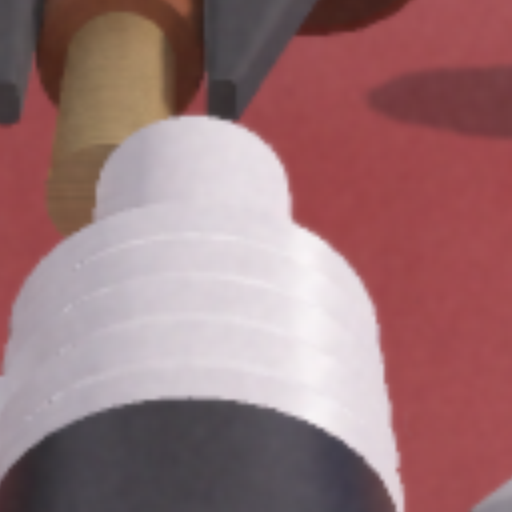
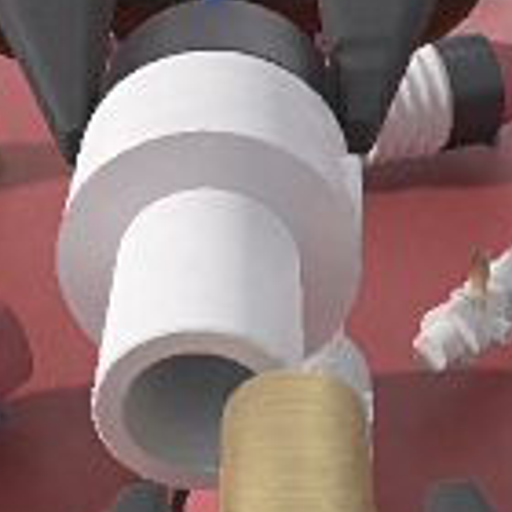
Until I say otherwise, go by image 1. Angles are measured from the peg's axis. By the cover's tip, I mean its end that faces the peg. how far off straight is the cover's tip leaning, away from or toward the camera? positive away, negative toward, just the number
-2.7°
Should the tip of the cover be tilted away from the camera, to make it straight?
Yes
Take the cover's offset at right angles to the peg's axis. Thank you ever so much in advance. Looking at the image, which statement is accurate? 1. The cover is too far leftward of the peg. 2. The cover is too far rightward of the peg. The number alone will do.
2
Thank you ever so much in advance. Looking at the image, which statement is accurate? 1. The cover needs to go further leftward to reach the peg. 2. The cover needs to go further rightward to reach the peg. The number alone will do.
1
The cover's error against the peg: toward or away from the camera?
Toward
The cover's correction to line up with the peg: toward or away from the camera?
Away
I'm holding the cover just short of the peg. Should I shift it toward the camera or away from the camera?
I should shift it away from the camera.
